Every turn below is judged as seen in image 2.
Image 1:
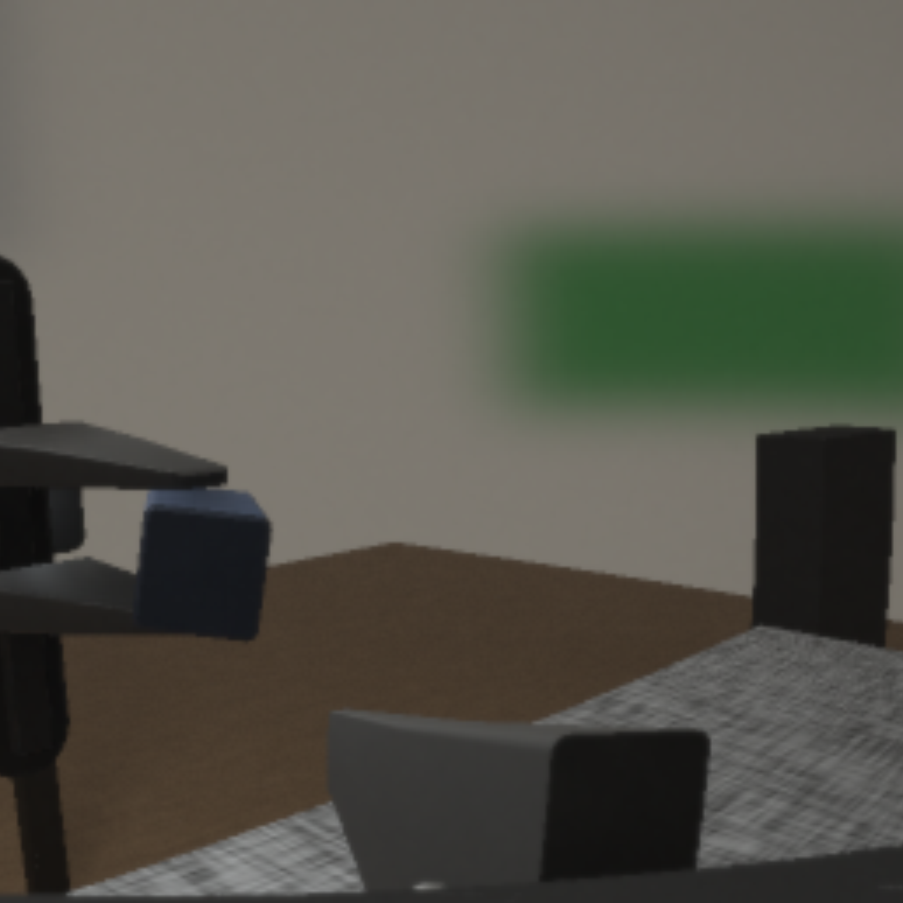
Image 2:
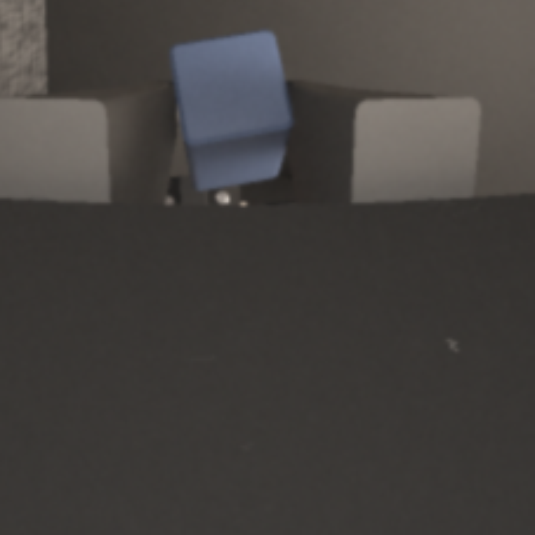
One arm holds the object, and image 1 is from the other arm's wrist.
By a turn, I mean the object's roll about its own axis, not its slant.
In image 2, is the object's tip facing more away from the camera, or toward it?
Away
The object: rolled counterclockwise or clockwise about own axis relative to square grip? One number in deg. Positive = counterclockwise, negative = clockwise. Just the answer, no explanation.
11
